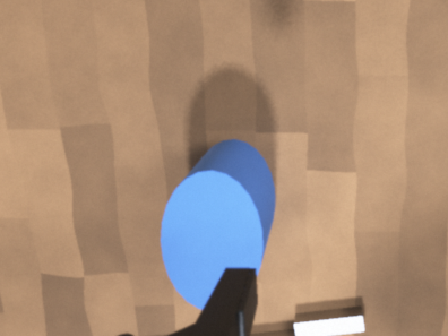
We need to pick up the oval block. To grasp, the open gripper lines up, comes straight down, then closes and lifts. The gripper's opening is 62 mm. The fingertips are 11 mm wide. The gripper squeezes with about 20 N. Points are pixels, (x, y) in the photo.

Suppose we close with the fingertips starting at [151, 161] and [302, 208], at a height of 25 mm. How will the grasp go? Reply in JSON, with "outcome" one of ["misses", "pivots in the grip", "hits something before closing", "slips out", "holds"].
{"outcome": "holds"}
